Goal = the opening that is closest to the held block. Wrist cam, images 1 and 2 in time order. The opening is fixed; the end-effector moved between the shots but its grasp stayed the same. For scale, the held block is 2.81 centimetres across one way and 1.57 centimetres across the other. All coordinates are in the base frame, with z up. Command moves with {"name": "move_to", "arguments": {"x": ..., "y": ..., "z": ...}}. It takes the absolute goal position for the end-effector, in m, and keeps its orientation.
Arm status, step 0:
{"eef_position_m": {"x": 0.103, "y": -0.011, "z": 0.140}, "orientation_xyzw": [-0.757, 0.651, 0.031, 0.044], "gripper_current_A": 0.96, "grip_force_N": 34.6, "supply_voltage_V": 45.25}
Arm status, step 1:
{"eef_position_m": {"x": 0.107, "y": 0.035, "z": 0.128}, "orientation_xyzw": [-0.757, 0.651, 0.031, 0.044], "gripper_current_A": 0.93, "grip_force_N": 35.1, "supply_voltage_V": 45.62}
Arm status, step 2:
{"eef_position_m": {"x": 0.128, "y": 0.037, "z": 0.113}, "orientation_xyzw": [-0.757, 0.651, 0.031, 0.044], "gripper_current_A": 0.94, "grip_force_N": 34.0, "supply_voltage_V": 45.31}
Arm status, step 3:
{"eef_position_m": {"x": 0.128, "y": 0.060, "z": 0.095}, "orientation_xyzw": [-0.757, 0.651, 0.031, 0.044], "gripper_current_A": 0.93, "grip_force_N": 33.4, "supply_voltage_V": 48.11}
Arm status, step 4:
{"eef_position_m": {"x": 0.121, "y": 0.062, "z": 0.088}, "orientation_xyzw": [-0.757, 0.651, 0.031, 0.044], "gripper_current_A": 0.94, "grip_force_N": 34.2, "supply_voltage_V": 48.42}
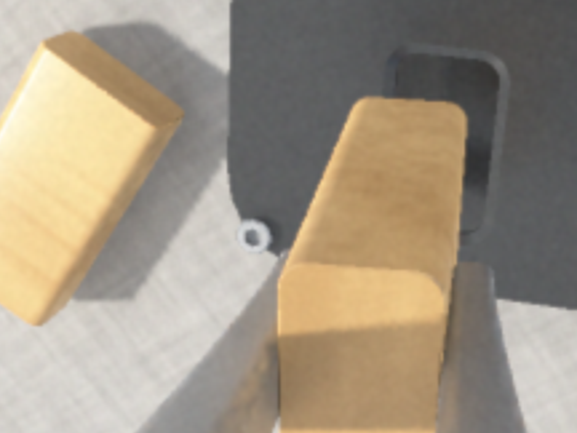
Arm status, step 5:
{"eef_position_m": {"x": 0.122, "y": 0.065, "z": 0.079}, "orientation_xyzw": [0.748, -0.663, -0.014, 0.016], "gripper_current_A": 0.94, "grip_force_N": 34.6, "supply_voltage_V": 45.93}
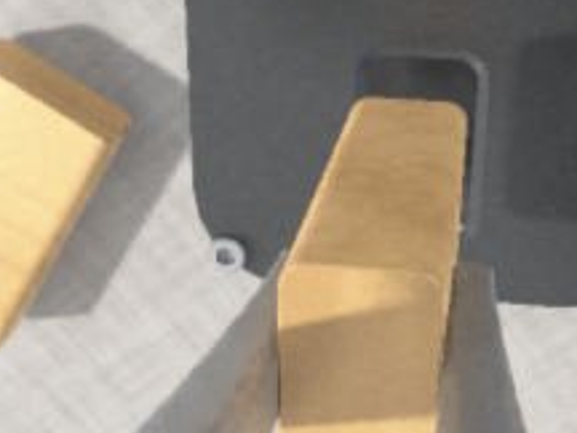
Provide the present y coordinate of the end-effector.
0.065

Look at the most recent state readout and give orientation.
[0.748, -0.663, -0.014, 0.016]
